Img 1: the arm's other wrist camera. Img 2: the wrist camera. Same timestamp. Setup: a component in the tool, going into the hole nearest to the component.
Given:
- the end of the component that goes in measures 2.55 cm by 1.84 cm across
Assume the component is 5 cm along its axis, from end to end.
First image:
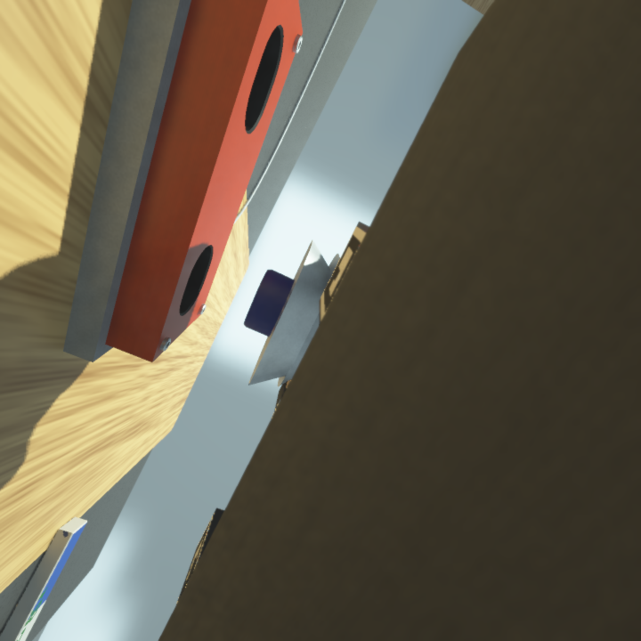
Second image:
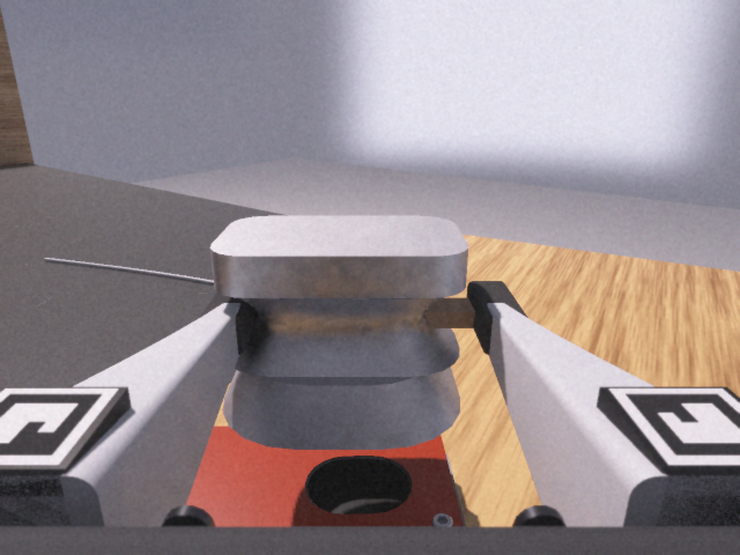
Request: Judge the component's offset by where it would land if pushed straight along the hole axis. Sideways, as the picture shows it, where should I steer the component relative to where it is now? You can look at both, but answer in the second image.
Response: Further right

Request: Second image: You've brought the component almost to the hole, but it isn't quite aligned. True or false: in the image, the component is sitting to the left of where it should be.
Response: True
